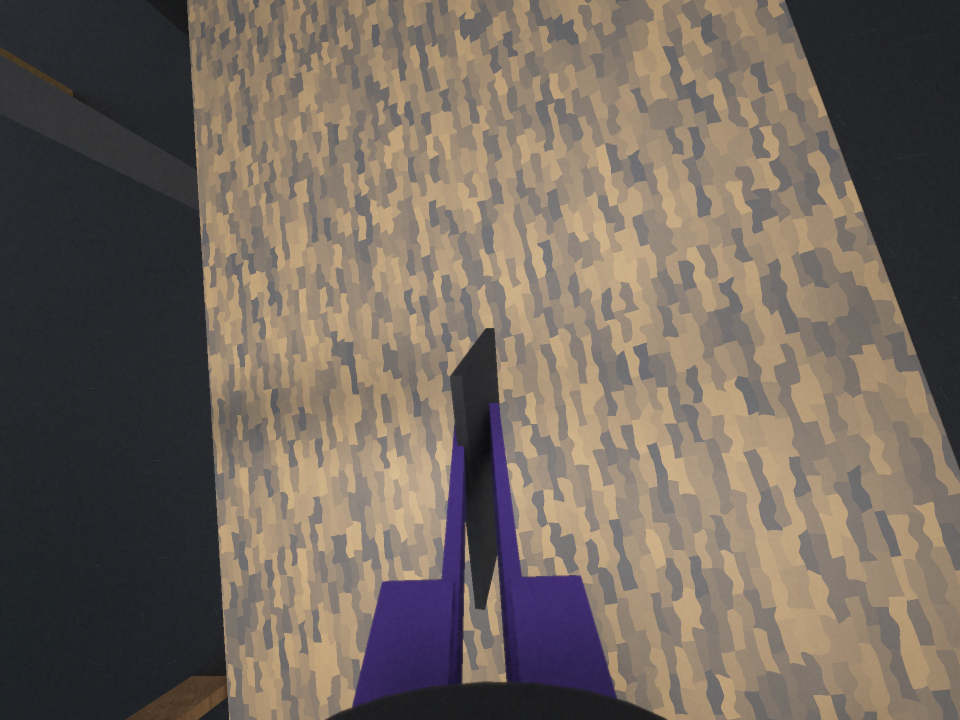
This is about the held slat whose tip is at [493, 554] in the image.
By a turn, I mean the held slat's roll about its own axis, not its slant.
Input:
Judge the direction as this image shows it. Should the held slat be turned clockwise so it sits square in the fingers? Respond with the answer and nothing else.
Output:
no
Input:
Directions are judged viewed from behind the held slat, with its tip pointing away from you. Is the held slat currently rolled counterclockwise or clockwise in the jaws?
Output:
clockwise
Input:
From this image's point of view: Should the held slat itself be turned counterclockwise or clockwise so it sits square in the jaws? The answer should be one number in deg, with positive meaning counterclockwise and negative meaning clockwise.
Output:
14
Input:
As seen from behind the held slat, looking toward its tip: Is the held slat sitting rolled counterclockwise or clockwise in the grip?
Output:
clockwise
